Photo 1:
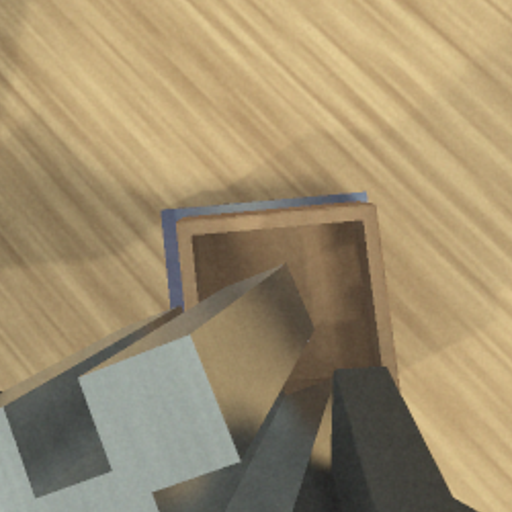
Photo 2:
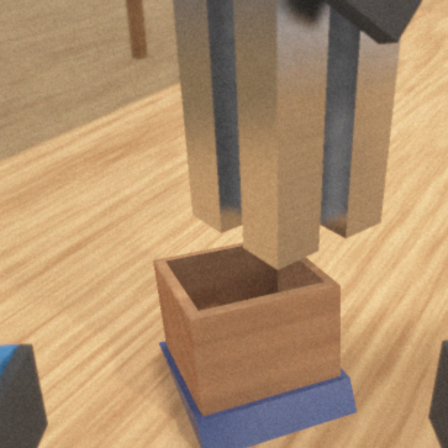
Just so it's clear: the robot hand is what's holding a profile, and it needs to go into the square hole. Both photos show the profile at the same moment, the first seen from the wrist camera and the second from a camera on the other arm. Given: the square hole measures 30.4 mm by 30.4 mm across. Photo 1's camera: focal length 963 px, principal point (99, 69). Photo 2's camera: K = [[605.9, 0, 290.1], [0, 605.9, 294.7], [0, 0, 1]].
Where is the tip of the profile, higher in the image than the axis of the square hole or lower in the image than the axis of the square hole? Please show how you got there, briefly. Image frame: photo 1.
Tip at (238, 385), square hole at (286, 314)
Gap along the axis ≈ 14.7 mm
Pushed straight in, it lands at (238, 367)
Its miss has a component of 54.4 px toward the bottom of the picture
Scale that way ≈ 5.82 px/mm
Offset = 54.4 / 5.82 = 9.3 mm
=> lower

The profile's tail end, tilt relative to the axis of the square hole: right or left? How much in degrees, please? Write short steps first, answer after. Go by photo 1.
Tip at (238, 385)
50 mm back along its center line: (167, 475)
If it were straight, that would be at (236, 479)
The difference has a component of 69.4 px left
At about 9.04 px/mm, that's 69.4 / 9.04 = 7.7 mm
Its tail end leans asin(7.7 / 50) = 9° that way, so its tip points right
=> 9° left

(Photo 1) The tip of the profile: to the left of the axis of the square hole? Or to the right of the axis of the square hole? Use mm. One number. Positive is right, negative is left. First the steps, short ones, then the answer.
Tip at (238, 385), square hole at (286, 314)
Gap along the axis ≈ 14.7 mm
Pushed straight in, it lands at (238, 367)
Its miss has a component of 48.9 px left
Scale that way ≈ 5.75 px/mm
Offset = 48.9 / 5.75 = 8.5 mm
=> -8.5

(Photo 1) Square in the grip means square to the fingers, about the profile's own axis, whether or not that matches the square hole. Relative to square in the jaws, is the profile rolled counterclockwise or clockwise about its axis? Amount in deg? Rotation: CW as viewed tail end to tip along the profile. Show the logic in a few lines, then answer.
Across its tip, its midline runs from (202, 296) to (275, 477)
Square in the fingers, that would run from (229, 290) to (246, 482)
So it's rolled about 18° counterclockwise
=> 18° counterclockwise

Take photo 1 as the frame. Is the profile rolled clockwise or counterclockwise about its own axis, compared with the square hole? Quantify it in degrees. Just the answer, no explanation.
17° counterclockwise

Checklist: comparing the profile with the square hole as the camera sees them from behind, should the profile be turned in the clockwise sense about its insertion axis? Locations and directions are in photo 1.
Yes

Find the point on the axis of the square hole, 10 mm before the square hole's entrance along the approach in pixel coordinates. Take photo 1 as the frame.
(289, 322)

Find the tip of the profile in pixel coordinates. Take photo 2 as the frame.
(285, 218)

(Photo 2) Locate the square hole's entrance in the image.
(241, 270)

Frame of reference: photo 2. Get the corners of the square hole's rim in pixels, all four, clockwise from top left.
(165, 261), (275, 239), (325, 281), (198, 311)

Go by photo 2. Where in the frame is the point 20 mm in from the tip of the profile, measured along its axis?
(286, 132)

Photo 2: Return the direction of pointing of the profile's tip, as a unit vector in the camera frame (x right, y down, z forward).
[-0.01, 0.82, 0.58]

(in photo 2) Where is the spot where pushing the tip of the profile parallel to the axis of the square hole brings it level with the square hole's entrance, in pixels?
(288, 278)

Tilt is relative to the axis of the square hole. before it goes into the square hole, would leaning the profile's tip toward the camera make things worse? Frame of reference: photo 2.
no
